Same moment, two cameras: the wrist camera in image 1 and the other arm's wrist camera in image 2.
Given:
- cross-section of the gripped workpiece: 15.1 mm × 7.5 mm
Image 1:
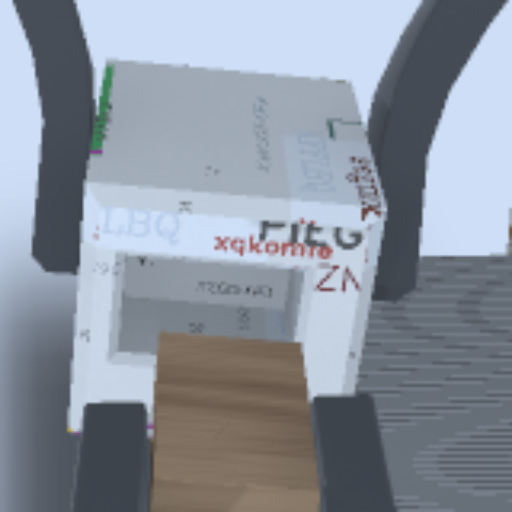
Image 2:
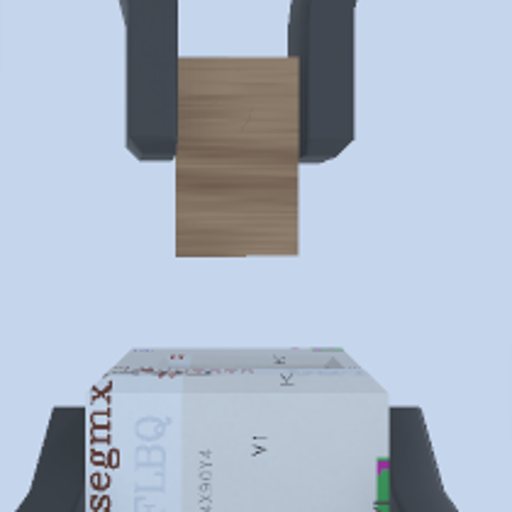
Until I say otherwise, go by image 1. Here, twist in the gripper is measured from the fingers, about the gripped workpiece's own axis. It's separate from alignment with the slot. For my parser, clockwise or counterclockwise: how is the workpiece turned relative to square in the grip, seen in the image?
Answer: clockwise
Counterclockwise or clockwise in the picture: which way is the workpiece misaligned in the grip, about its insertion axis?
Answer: clockwise
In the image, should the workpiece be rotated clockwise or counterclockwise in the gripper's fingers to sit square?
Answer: counterclockwise
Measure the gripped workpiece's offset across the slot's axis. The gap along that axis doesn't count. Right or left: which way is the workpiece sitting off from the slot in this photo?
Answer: right
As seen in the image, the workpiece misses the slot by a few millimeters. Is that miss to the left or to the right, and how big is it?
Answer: To the right, 1.8 mm
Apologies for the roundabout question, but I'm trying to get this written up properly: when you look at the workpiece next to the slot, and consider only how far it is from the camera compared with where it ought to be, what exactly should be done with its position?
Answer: Move it farther from the camera
